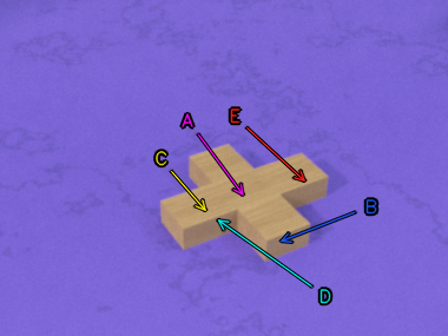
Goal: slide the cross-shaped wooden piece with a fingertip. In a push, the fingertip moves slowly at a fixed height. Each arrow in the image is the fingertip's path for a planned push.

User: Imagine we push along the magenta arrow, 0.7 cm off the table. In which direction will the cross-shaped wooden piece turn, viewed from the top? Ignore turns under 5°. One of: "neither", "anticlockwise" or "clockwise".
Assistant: neither
